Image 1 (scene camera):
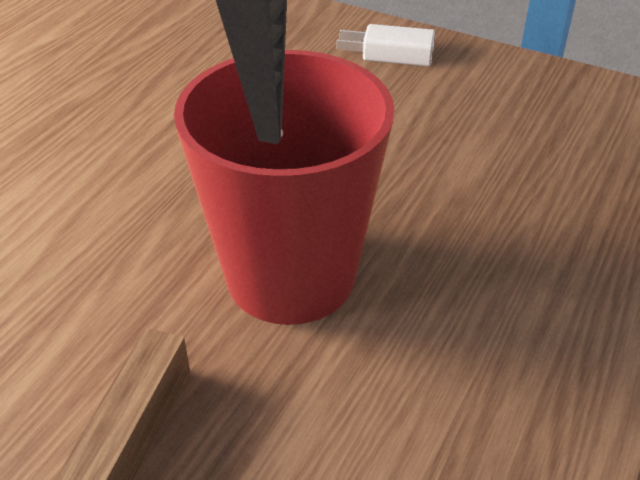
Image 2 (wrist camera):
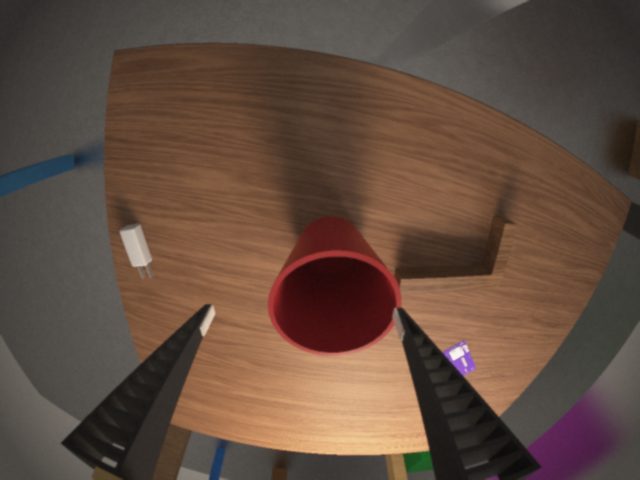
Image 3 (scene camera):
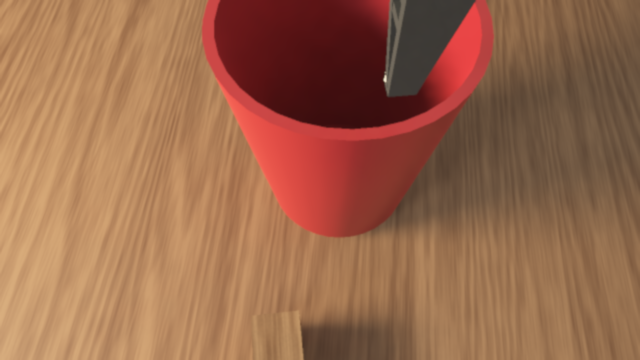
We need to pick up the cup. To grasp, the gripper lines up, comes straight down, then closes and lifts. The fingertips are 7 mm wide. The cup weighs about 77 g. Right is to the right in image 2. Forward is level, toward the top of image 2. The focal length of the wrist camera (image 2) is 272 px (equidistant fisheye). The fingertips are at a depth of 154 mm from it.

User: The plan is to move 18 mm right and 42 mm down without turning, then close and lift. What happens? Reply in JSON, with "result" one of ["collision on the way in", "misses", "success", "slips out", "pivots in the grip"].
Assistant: {"result": "success"}

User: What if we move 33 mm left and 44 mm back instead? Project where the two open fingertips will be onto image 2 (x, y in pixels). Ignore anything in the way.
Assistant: (187, 352) and (335, 363)

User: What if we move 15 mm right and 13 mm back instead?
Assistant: (240, 326) and (412, 327)

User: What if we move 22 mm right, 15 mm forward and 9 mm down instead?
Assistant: (247, 282) and (426, 282)

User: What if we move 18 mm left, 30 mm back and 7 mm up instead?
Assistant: (196, 348) and (360, 356)

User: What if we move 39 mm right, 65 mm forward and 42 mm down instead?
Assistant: (279, 184) and (444, 189)

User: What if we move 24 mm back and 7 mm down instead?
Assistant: (224, 330) and (385, 333)

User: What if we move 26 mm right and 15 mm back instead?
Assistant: (258, 330) and (428, 328)
